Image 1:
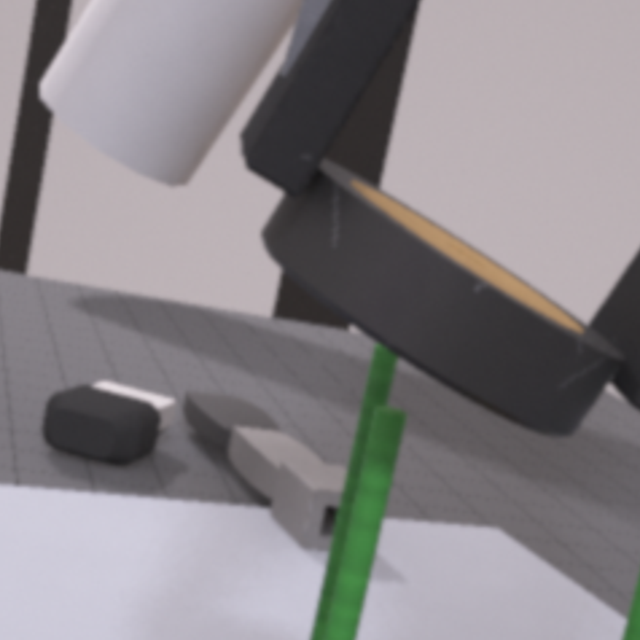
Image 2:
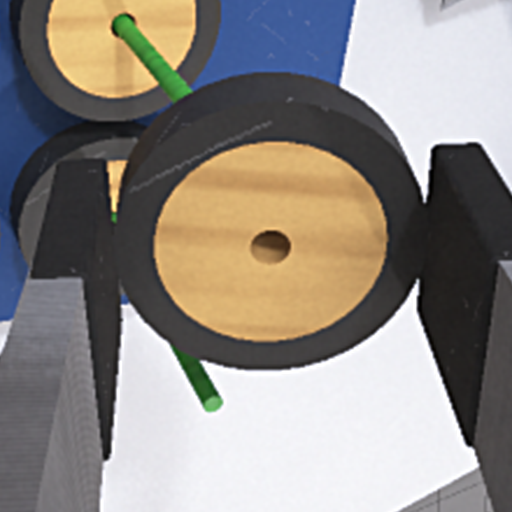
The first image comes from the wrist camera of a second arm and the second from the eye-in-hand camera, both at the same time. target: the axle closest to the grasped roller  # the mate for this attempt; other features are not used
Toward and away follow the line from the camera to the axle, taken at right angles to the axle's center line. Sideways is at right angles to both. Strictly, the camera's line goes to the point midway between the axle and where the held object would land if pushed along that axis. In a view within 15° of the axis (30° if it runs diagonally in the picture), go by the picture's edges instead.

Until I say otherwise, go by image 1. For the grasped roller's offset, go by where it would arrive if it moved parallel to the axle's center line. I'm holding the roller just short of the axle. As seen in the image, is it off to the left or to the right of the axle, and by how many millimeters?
To the right, 0.6 mm
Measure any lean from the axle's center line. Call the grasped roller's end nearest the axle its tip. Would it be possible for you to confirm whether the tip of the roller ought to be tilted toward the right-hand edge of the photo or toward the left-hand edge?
It ought to be tilted toward the right-hand edge.
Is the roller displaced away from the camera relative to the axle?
Yes
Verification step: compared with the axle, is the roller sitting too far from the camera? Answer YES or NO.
YES
